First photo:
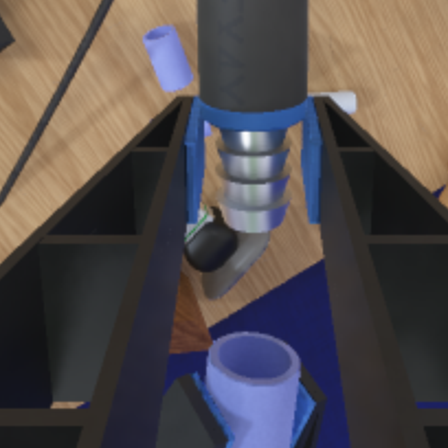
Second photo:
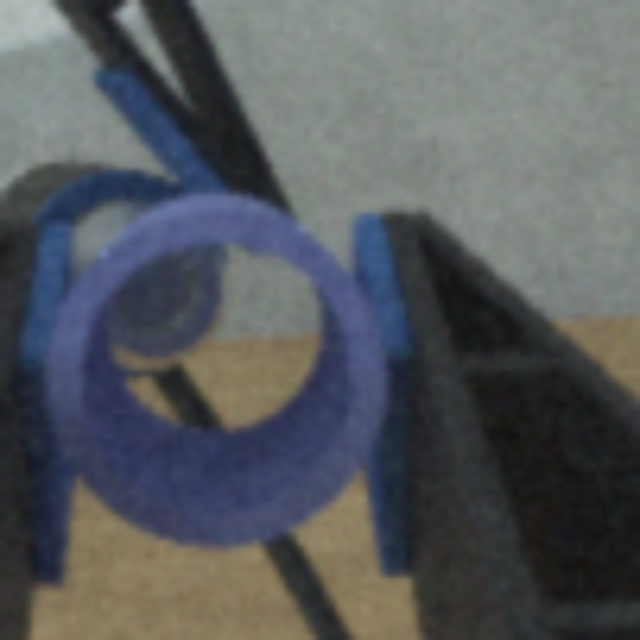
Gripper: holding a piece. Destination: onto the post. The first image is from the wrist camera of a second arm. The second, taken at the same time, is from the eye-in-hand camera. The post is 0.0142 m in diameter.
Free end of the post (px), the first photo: (253, 218)
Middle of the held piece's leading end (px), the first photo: (254, 356)
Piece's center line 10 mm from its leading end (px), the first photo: (248, 404)
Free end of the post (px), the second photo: (156, 291)
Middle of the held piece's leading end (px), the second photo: (215, 324)
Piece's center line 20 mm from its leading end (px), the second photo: (216, 355)
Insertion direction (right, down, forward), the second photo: [-0.17, 0.05, 0.98]
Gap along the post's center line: 0.0295 m
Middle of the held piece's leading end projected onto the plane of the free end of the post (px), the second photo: (156, 291)
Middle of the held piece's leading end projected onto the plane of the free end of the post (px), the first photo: (253, 218)

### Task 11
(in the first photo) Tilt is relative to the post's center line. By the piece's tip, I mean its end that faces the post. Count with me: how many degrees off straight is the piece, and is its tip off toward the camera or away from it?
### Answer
6 degrees, away from the camera.

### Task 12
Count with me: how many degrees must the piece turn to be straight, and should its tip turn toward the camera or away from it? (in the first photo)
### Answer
6 degrees, toward the camera.
